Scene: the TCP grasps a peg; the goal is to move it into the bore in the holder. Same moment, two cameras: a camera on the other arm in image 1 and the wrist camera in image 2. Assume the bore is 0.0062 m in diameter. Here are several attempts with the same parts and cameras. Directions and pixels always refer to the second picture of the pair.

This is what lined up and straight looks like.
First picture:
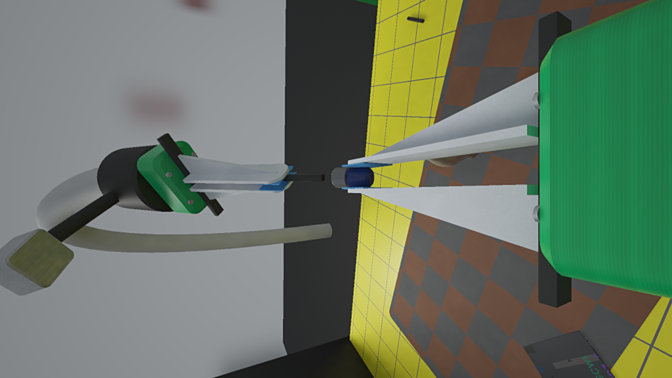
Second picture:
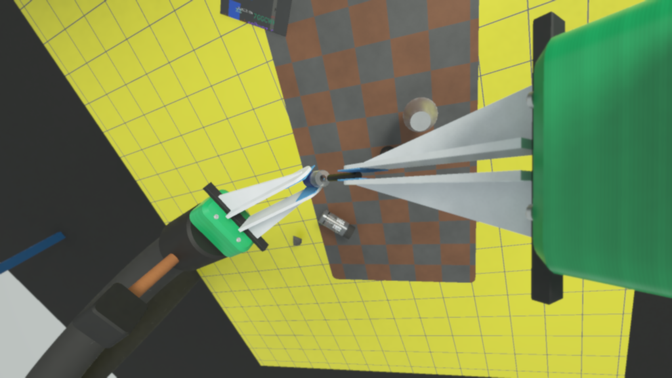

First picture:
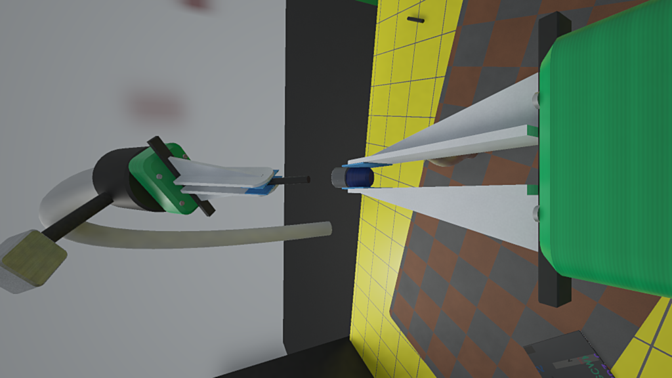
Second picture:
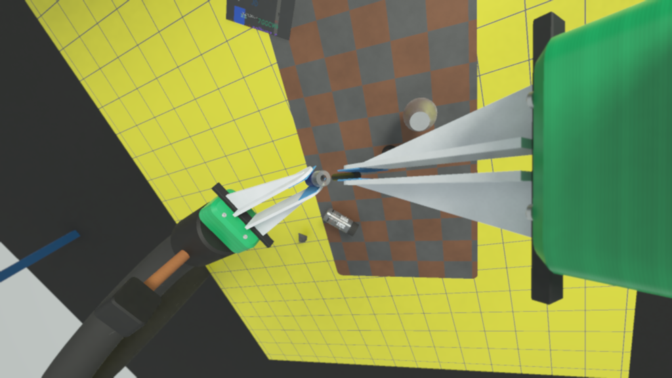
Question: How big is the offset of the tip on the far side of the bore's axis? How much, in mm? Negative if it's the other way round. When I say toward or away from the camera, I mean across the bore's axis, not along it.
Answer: -2
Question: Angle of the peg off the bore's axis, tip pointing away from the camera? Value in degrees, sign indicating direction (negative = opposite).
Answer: 6
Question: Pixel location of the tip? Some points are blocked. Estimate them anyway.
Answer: (334, 177)

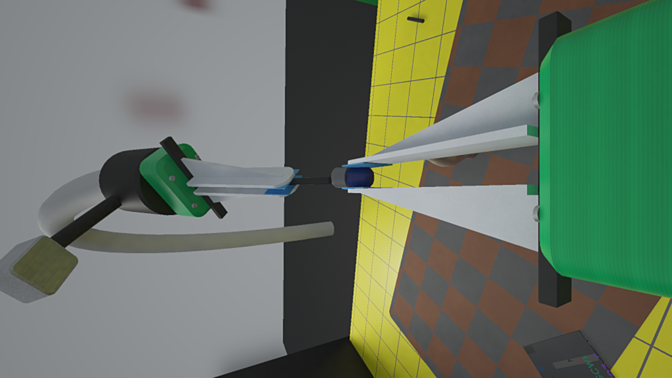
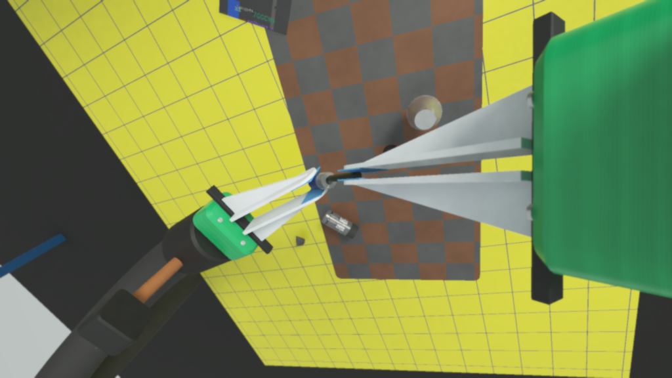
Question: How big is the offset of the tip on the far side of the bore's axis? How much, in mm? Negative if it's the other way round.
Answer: -2
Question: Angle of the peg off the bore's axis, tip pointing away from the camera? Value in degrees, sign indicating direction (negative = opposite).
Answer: 1
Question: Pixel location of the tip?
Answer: (330, 178)

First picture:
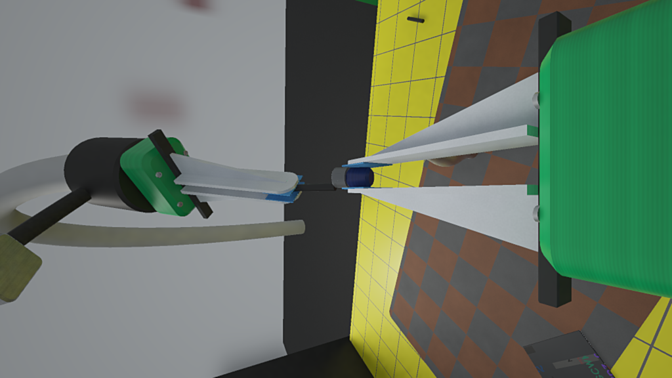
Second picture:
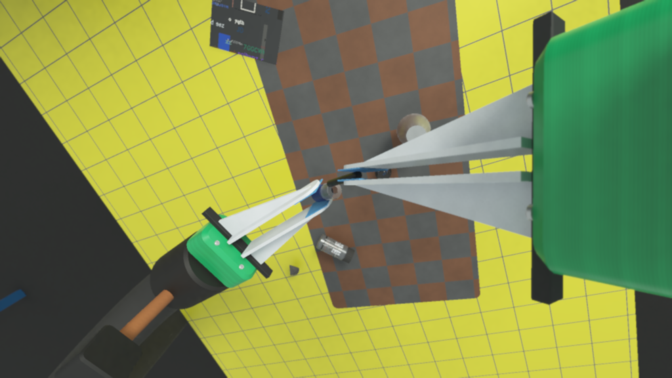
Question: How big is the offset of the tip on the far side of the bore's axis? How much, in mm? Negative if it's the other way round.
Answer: -3
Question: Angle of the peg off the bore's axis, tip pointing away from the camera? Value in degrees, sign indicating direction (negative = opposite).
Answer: 3
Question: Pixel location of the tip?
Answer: (329, 183)

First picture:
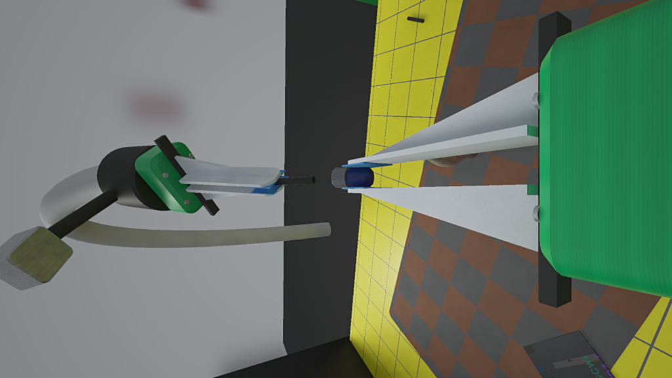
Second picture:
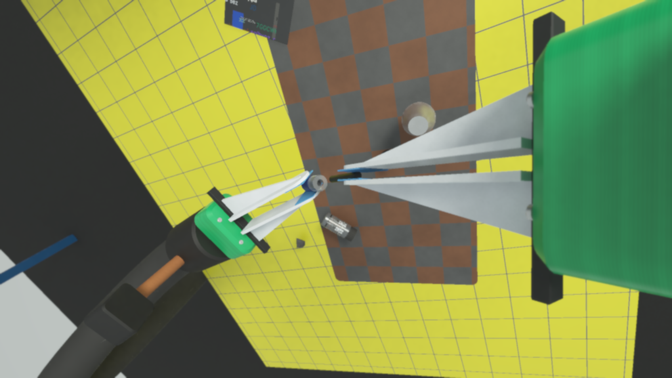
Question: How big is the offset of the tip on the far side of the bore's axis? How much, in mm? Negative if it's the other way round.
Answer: 0
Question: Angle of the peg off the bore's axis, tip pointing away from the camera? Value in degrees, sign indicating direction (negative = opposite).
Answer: 2
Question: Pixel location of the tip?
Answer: (332, 179)
